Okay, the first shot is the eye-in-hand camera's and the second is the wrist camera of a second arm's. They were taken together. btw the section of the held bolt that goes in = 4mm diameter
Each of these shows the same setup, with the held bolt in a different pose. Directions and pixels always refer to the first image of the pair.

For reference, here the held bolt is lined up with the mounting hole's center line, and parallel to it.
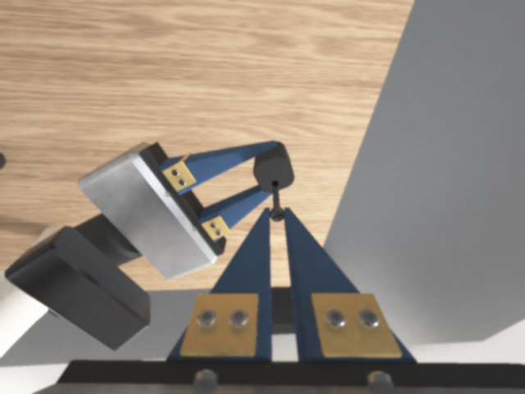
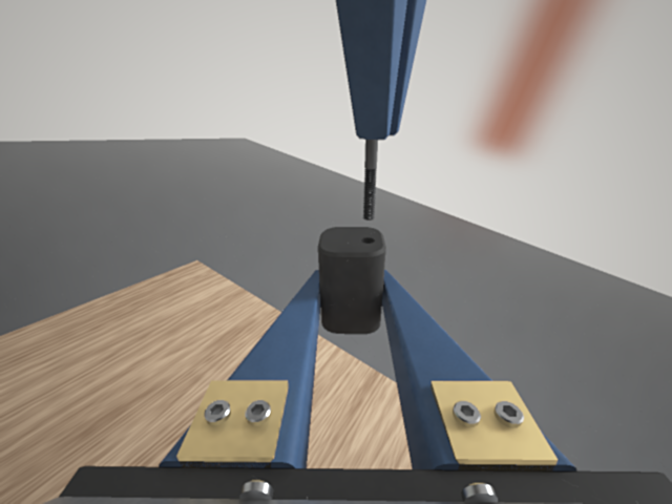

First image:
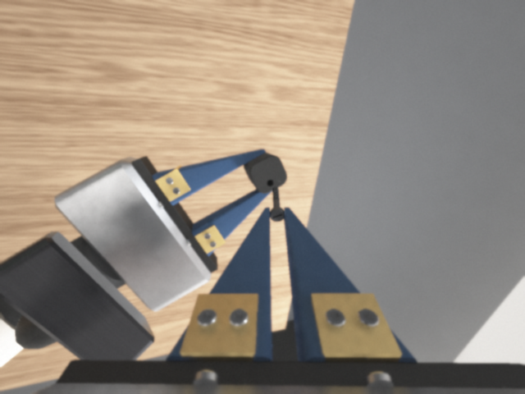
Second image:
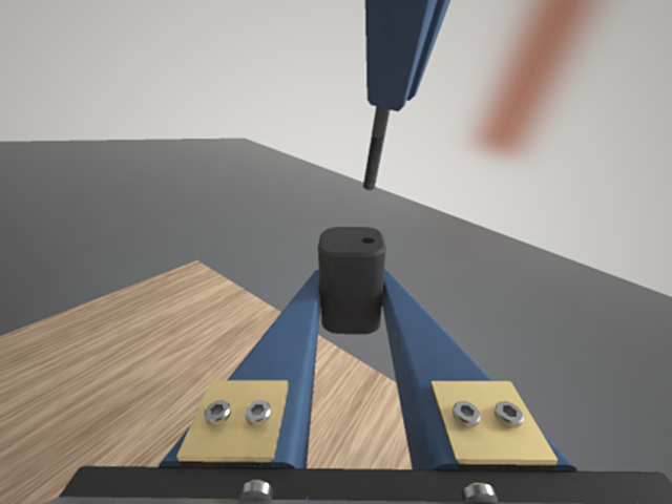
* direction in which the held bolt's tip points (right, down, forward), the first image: [0.03, -0.49, 0.87]

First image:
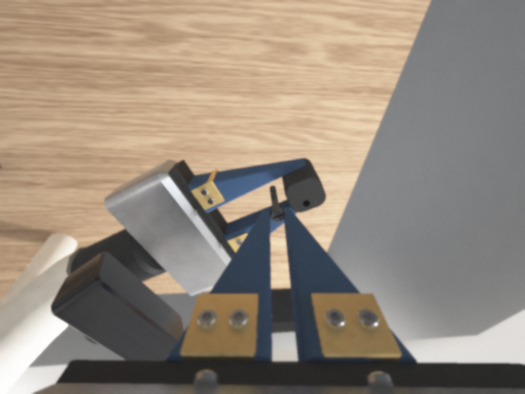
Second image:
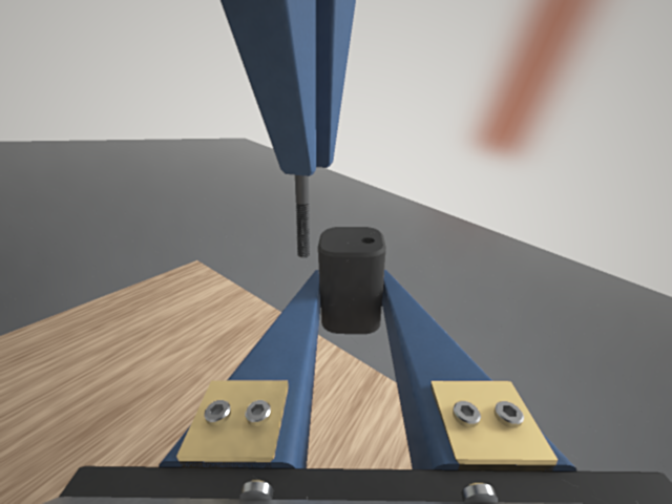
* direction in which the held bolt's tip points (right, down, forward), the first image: [-0.03, -0.52, 0.85]

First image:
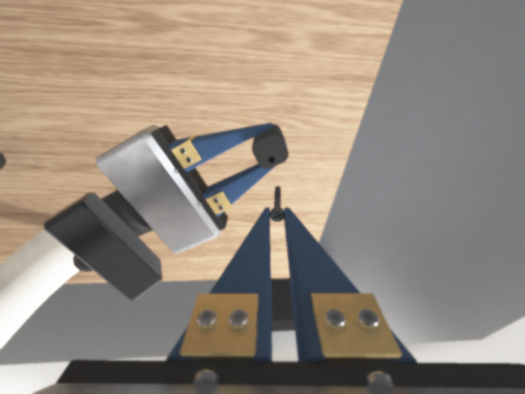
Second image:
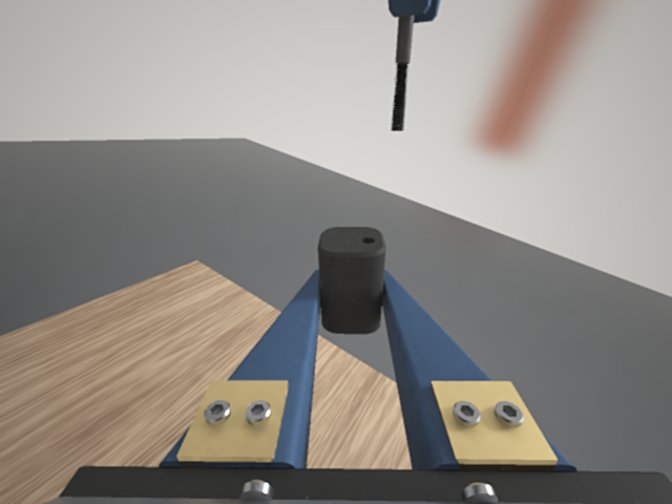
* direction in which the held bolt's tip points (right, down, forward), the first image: [0.07, -0.50, 0.86]

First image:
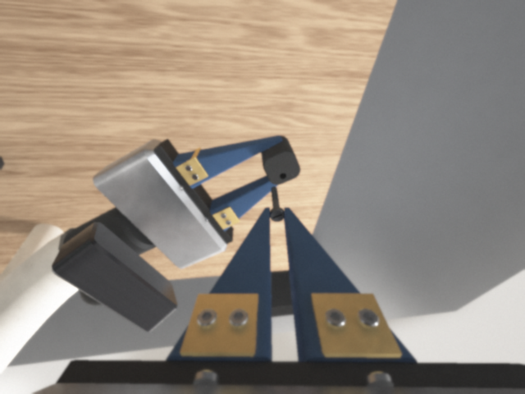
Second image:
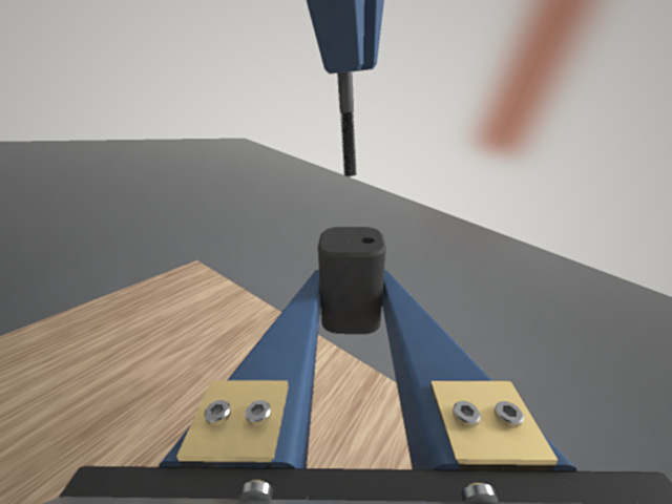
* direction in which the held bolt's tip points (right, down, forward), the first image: [-0.01, -0.49, 0.87]
